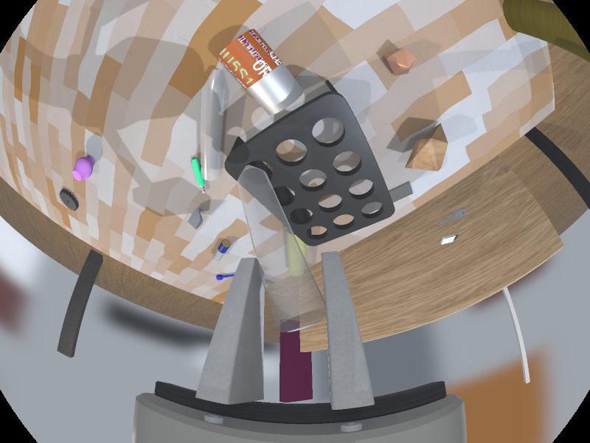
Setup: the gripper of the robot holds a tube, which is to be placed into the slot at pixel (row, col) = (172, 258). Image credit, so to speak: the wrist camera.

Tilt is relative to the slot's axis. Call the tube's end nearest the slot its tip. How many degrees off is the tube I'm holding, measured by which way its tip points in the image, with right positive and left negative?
-17°
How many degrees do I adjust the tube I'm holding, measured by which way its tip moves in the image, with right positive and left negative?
17°
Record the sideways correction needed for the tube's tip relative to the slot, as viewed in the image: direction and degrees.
Right, 17°
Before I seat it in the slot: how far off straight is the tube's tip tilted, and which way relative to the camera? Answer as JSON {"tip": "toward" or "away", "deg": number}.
{"tip": "away", "deg": 10}
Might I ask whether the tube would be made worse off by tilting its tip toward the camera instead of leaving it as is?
No
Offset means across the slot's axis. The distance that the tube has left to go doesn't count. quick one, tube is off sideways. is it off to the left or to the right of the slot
to the left
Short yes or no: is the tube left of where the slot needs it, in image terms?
Yes
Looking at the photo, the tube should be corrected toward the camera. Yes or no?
No
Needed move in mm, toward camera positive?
-10.6 mm
